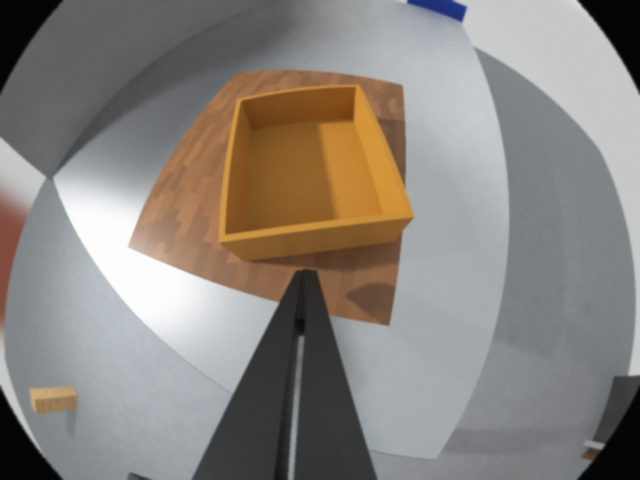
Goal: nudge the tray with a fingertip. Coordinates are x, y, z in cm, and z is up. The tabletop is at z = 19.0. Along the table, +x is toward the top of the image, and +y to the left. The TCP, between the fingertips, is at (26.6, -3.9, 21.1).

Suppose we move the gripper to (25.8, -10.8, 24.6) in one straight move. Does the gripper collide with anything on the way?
No.

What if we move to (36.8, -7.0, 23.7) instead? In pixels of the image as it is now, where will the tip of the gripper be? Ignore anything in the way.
(352, 124)
